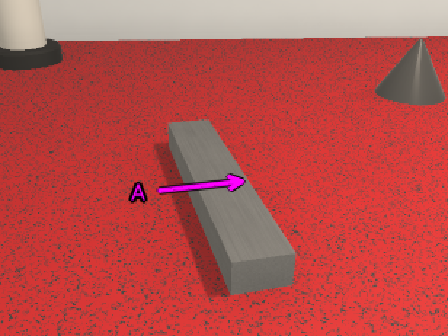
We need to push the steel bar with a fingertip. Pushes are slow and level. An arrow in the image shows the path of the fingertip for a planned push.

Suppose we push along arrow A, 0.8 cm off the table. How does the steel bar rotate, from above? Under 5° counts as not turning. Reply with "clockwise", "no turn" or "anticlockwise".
clockwise
